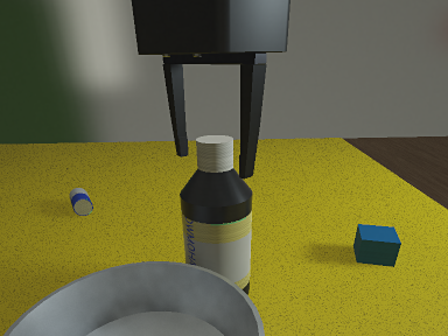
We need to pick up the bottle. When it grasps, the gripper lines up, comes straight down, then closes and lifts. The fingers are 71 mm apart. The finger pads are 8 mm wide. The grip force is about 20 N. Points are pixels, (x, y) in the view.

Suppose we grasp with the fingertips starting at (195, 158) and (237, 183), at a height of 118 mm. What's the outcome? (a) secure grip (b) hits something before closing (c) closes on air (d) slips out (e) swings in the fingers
a
